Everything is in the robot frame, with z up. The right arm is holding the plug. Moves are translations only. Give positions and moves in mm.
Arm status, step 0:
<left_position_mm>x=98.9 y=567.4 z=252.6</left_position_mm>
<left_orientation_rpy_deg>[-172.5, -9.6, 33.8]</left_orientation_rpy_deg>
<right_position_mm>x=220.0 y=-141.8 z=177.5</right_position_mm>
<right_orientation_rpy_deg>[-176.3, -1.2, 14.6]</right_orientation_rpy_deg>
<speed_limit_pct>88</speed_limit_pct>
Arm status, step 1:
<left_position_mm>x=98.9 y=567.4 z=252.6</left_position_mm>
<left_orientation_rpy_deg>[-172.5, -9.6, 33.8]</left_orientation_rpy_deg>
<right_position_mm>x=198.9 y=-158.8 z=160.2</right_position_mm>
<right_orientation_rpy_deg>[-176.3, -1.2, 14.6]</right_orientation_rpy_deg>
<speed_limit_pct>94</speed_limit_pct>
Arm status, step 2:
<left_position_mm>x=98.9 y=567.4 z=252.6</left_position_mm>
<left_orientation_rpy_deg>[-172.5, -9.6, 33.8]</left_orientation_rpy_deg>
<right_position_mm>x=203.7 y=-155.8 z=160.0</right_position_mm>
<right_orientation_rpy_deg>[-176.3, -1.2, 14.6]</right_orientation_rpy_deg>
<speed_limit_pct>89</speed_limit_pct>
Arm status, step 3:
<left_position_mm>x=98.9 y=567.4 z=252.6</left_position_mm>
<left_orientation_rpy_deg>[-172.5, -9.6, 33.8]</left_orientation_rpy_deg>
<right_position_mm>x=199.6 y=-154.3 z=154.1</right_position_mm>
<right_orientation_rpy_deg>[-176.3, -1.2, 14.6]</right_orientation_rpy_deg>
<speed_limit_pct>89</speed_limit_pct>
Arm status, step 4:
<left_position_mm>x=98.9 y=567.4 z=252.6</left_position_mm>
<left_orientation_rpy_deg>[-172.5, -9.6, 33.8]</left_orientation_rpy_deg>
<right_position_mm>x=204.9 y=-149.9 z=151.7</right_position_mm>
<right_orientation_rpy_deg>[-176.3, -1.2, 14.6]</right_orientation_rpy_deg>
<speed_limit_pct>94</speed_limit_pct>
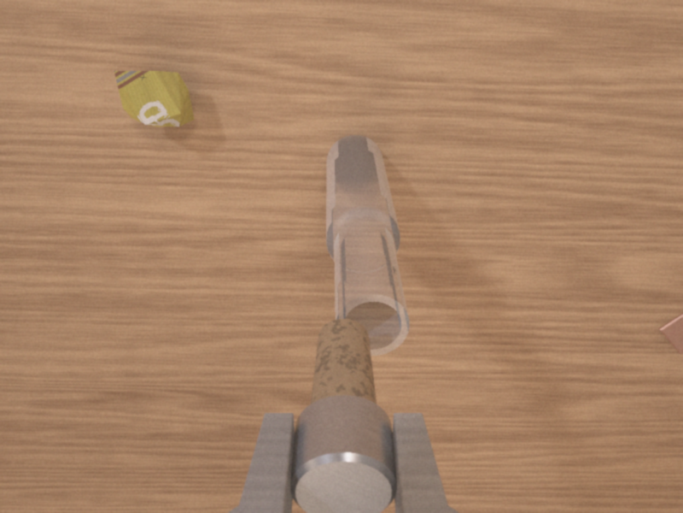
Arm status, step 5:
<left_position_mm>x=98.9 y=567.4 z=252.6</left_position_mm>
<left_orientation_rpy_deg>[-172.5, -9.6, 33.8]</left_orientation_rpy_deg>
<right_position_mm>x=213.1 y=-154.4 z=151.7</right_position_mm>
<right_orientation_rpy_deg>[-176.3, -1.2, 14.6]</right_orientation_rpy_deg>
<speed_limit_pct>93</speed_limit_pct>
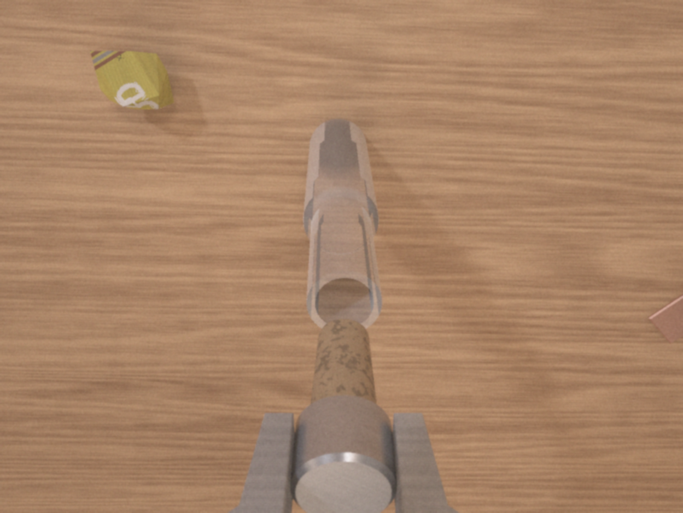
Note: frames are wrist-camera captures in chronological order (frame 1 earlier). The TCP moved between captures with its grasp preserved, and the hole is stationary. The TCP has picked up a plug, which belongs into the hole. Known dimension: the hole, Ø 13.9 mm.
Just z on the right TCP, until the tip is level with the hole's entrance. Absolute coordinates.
x=213.1 y=-154.4 z=145.1
